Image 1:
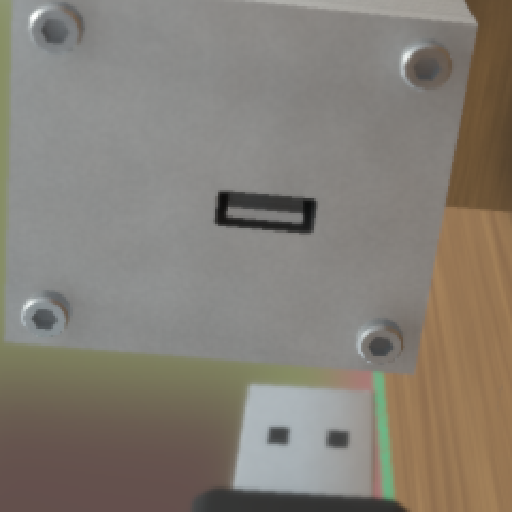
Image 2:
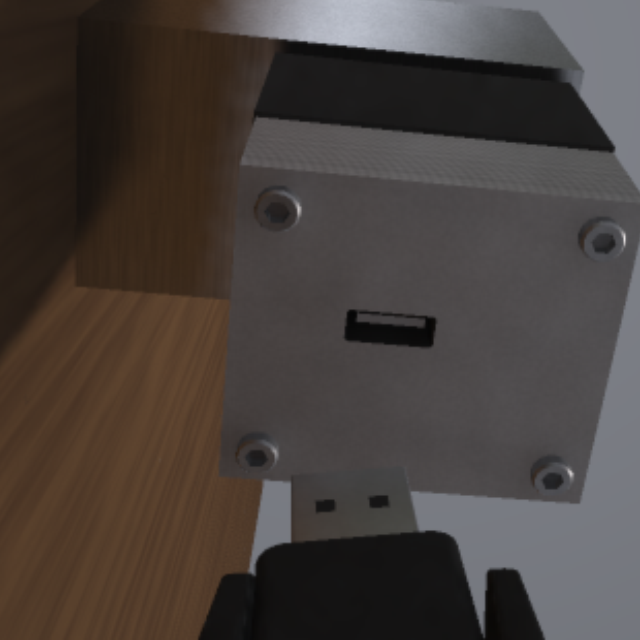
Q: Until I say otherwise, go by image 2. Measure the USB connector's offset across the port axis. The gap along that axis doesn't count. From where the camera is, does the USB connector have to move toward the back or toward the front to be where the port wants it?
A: back

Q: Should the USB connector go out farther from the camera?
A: Yes

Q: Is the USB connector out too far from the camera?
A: No

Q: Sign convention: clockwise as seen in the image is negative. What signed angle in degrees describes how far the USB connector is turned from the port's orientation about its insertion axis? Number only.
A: 6

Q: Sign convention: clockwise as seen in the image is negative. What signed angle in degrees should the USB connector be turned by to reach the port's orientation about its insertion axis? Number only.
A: -6

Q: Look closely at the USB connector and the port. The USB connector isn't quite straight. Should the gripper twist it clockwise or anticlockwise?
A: clockwise

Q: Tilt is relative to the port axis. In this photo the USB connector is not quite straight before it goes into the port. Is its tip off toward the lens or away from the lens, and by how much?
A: Away from the lens, 8°

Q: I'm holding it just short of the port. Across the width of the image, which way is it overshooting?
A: To the left.

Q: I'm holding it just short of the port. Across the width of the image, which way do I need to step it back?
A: To the right.

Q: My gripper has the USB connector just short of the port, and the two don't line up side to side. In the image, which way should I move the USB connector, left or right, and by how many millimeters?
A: Right, 5.1 mm

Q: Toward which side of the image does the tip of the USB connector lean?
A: Left

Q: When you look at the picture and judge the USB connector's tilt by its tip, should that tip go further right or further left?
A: The tip should go further right.

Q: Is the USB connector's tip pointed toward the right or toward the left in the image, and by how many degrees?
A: Toward the left, 5°
